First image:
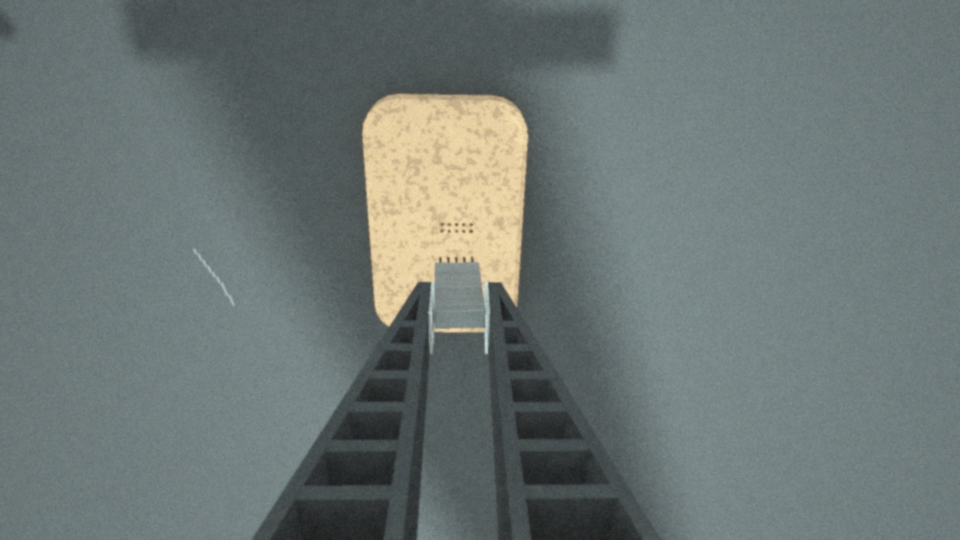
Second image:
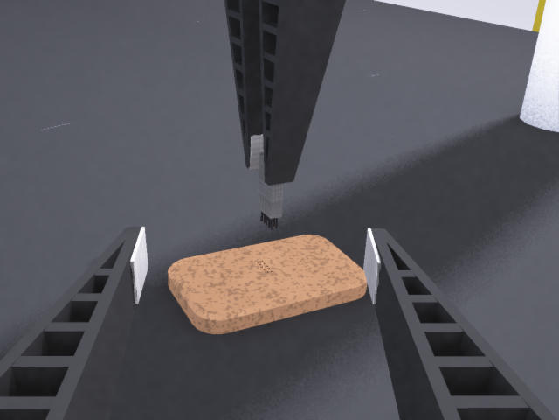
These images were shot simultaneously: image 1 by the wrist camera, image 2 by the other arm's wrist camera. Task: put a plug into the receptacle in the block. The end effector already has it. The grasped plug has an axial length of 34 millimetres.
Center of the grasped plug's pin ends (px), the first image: (456, 261)
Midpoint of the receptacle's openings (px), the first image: (456, 228)
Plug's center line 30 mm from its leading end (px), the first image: (459, 311)
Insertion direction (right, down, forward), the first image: [-0.03, -0.48, 0.88]
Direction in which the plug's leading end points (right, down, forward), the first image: [-0.07, -0.48, 0.87]
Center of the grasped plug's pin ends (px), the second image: (269, 224)
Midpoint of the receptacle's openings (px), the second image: (264, 266)
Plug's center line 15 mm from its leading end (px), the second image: (270, 195)
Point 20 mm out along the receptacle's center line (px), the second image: (266, 230)
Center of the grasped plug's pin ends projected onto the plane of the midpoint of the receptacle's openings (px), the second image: (266, 266)
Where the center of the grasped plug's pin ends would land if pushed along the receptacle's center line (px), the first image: (456, 231)

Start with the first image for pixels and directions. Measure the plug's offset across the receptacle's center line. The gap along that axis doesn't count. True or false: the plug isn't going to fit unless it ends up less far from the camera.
True

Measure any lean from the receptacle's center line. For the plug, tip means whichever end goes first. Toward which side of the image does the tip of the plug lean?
Left

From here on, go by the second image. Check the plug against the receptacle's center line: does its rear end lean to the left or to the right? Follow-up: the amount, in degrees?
Left, 1.1°
